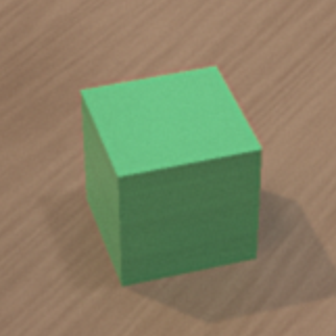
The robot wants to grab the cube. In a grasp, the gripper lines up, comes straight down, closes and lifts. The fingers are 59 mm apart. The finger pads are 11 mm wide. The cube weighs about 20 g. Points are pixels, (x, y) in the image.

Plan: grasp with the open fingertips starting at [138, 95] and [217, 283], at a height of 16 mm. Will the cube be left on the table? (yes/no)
no
